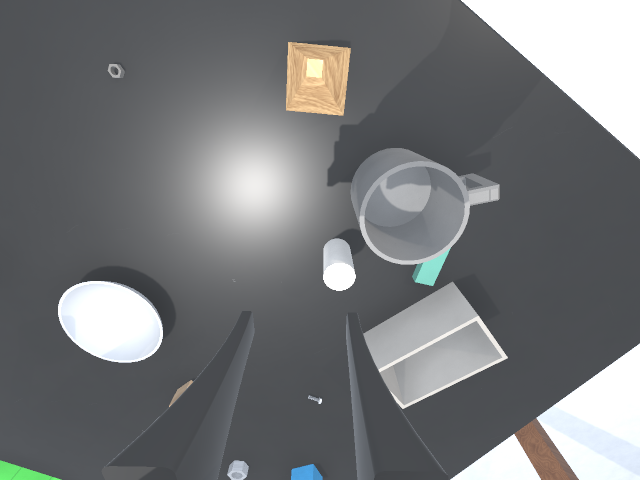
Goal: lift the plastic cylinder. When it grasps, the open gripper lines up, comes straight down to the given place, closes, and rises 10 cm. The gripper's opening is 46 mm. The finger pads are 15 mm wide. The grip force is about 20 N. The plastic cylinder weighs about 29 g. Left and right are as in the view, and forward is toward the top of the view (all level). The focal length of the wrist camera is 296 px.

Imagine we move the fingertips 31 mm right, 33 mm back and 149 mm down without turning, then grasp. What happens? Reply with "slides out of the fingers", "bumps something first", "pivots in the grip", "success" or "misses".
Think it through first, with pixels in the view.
Open fingertips: (319, 251) and (365, 251)
Their height above the table: 11 mm
Way in: clear.
The fingers overlap it by 42 mm from their tips.
Width at the pads: 28 mm
Once gripped, the pads press on it head-on.
Weight: about 29 g
Center of mass: (338, 262), 5 mm horizontally from the middle of where it's gripped
The pads can hold that.
Answer: success

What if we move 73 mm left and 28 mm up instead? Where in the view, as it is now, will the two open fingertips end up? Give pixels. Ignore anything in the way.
(63, 364) and (174, 366)

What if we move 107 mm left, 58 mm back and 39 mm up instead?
(14, 477) and (114, 479)
